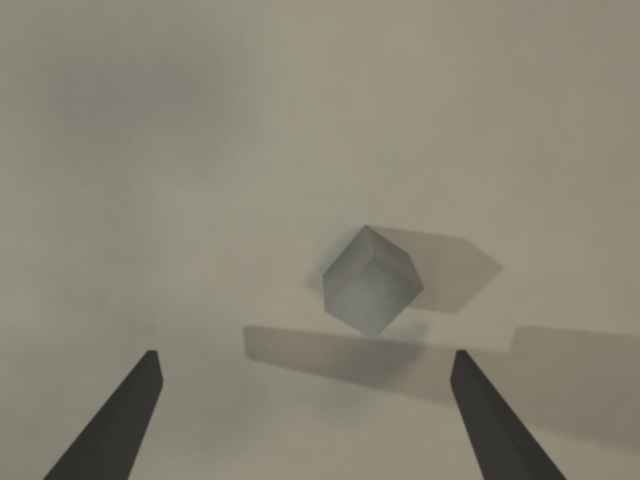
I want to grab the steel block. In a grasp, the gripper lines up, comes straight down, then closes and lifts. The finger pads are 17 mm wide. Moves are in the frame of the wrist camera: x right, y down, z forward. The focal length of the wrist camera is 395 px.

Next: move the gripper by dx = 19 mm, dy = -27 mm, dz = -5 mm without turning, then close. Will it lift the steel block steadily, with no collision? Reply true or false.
true

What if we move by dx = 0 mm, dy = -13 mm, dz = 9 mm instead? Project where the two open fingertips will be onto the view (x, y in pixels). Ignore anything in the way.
(169, 324) and (445, 324)

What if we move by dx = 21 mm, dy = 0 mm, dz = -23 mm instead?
(199, 389) and (545, 388)

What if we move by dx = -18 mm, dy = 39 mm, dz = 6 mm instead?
(117, 464) and (400, 462)

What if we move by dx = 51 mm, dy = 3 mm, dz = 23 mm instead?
(304, 355) and (554, 355)
